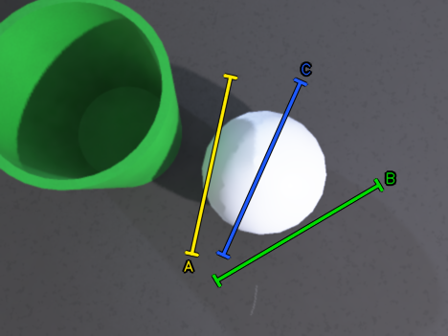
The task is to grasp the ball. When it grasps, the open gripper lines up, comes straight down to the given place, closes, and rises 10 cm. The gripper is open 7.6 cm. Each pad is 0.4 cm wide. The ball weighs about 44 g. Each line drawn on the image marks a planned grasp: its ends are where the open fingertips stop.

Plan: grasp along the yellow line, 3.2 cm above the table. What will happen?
It slips out as the fingers close.
